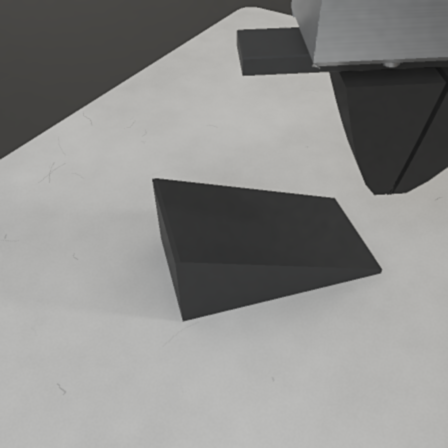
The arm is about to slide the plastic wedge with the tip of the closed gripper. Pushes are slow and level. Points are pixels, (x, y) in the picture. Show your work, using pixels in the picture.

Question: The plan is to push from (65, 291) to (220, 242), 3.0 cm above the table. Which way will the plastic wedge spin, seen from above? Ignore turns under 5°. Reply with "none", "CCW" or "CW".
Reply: Center of mass: (240, 242)
Looking along the push, its line passes 1.2 cm right of the center of mass.
Pushing on the right turns it counterclockwise.
Answer: CCW
